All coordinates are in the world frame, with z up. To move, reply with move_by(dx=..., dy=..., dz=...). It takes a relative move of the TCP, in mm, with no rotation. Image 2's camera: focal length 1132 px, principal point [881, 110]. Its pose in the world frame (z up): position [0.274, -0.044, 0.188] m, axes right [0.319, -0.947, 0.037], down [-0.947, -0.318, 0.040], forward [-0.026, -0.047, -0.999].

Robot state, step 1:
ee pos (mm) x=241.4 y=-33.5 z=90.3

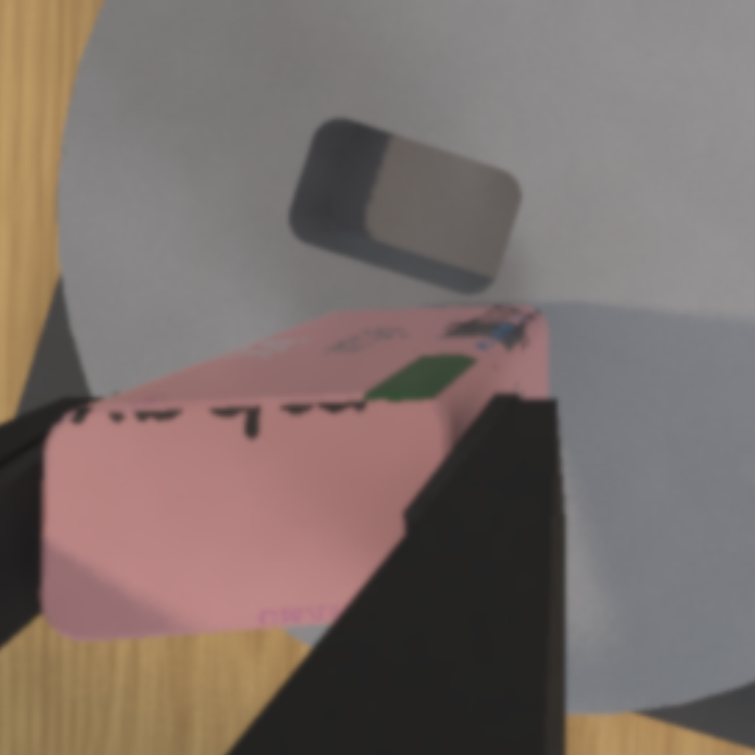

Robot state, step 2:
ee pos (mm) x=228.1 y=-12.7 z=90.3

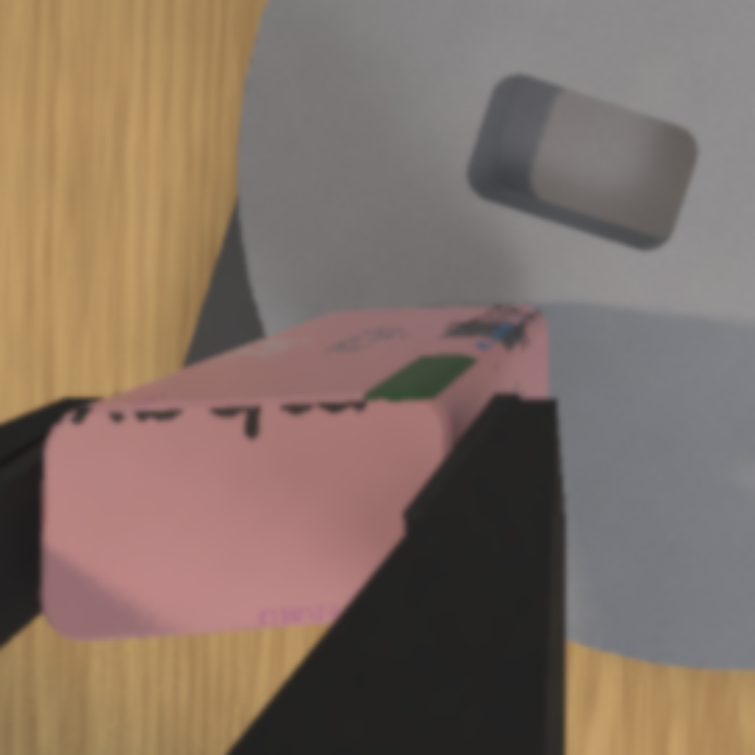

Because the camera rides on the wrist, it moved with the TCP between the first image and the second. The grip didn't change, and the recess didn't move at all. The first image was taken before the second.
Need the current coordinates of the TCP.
x=228.1 y=-12.7 z=90.3
